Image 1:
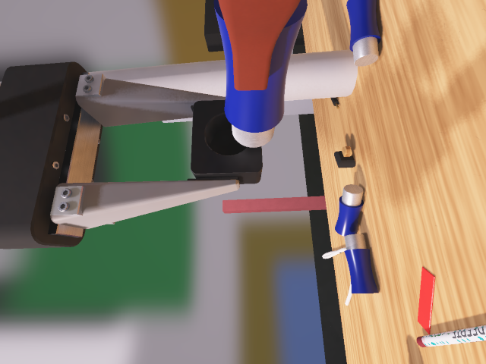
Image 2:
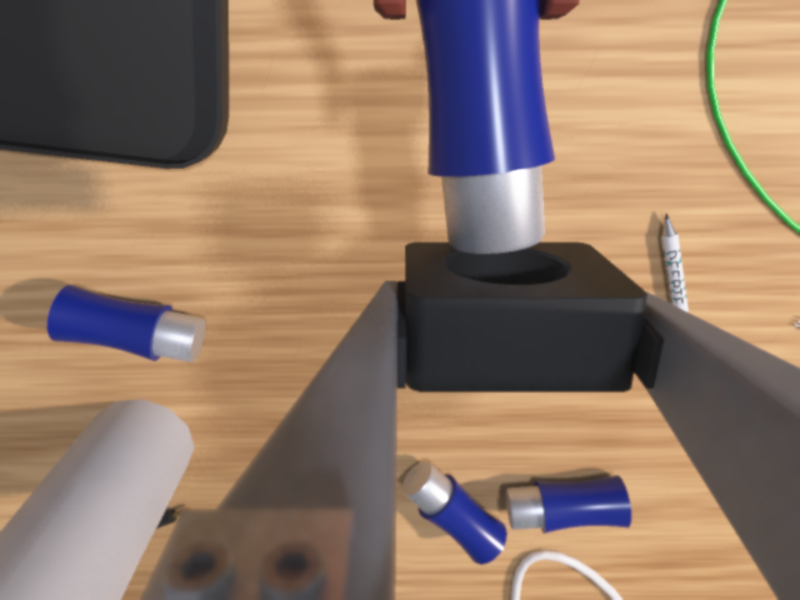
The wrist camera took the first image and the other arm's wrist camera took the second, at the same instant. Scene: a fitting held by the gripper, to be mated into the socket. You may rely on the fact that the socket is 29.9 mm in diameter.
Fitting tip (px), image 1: (253, 130)
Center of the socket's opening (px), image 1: (228, 133)
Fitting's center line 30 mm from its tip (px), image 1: (255, 95)
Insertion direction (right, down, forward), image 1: [0.02, 0.31, 0.95]
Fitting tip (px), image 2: (495, 240)
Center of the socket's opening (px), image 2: (506, 263)
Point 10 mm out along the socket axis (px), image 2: (509, 224)
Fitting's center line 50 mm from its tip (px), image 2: (480, 43)
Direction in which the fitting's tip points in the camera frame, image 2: [0.13, 0.94, 0.32]
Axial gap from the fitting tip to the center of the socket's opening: 1.8 mm
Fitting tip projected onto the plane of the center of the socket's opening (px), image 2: (495, 246)
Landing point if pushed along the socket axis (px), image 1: (252, 132)
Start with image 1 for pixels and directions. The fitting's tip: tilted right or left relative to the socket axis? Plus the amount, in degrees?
Left, 1°
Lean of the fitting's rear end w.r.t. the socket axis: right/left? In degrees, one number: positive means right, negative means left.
+1
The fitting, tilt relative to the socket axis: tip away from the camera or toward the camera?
Toward
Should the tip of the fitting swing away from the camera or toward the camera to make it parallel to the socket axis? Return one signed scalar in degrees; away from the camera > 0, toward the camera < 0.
+7
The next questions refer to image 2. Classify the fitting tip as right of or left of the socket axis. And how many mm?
Left, 3.1 mm
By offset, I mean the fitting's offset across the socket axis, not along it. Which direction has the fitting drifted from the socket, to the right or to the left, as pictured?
It has drifted to the left.
